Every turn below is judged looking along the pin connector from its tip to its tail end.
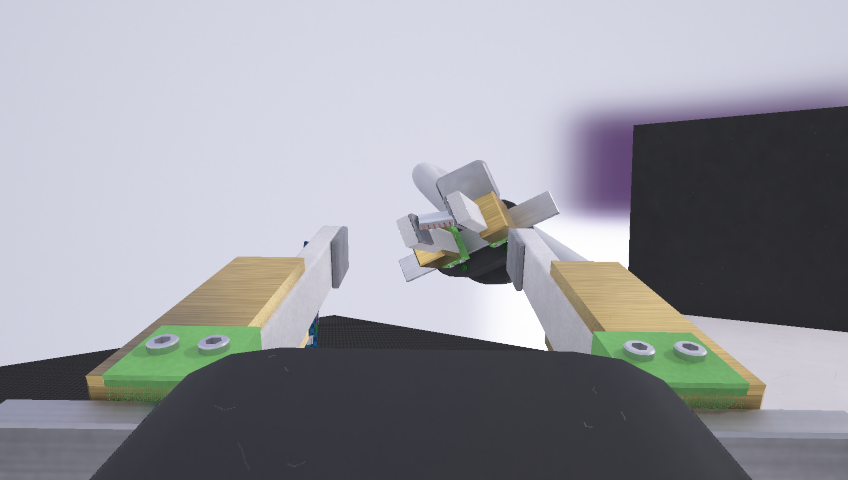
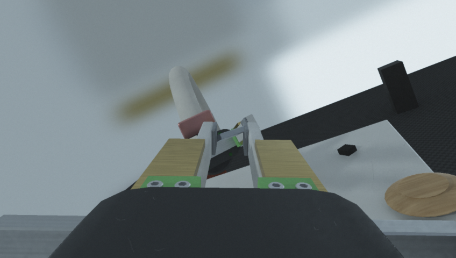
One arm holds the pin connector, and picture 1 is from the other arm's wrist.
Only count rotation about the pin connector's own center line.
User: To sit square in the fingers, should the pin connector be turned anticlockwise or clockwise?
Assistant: anticlockwise

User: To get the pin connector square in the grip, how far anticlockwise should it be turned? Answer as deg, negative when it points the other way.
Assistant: 20

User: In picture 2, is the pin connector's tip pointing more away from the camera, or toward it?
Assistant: away
